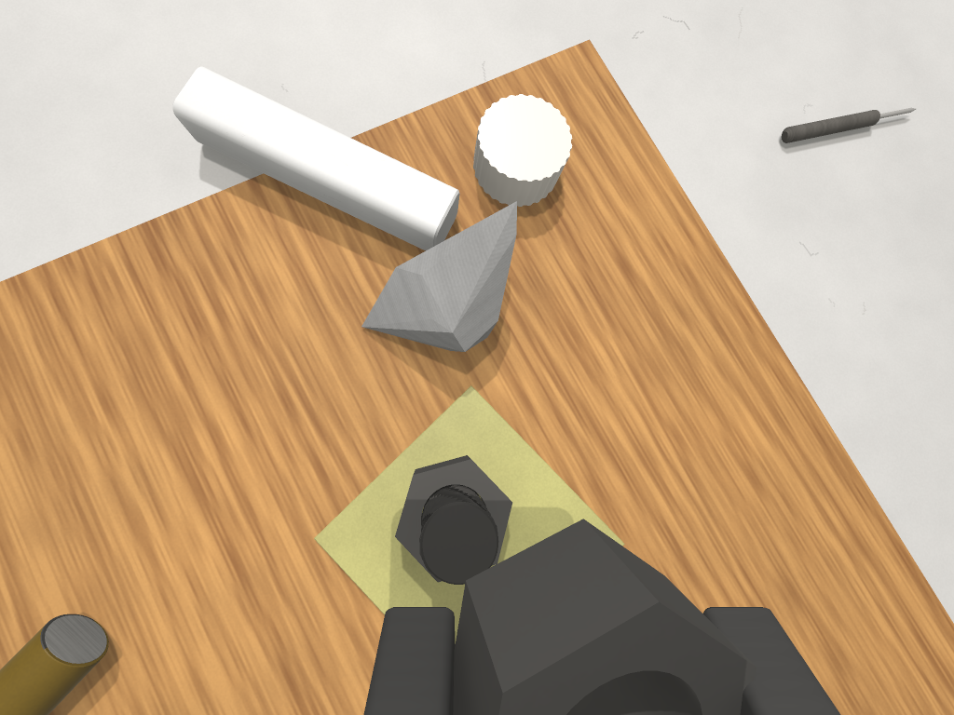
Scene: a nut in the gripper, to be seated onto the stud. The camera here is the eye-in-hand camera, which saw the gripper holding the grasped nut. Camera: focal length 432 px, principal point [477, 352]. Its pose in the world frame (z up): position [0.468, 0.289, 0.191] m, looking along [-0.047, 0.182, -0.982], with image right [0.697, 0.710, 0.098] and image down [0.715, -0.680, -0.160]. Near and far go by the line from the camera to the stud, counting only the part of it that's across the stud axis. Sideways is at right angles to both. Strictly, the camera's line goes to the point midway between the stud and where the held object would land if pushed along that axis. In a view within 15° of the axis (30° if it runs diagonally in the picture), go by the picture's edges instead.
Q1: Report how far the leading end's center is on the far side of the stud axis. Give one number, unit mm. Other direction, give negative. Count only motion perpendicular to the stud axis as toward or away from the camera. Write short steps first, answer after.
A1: Leading end at [559, 633], stud at [460, 543]
Gap along the axis ≈ 42.6 mm
Pushed straight on, it lands at [510, 550]
Its miss has a component of 28.3 px farther from the camera
Scale that way ≈ 4.25 px/mm
Offset = 28.3 / 4.25 = 6.7 mm
So: 6.7
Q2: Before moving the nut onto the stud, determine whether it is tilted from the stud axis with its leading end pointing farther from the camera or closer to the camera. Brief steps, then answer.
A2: Leading end at [559, 633]
10 mm back along its center line: [593, 694]
If it were straight, that would be at [582, 671]
The difference has a component of 29.8 px farther from the camera
At about 8.54 px/mm, that's 29.8 / 8.54 = 3.5 mm
Its back end leans asin(3.5 / 10) = 20° that way, so its leading end points closer to the camera
So: Closer
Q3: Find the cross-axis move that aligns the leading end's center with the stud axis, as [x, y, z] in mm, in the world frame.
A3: [-10.1, -7.5, 0.0]
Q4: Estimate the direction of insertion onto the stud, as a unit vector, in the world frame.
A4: [0.00, 0.00, -1.00]
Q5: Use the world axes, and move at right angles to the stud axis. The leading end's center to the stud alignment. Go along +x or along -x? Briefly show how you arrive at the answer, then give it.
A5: Move right ≈ -10.6 mm, along [0.36, 0.93, 0.00]
Move farther from the camera ≈ -6.7 mm, along [0.93, -0.36, 0.00]
x: -10.6 × 0.36 + -6.7 × 0.93 = -10.0 mm
So: -x
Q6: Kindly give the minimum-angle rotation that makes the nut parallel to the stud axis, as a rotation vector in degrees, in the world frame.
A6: [-6, -19, 0]
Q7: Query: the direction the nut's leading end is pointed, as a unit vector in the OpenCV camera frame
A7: [-0.25, -0.16, 0.96]
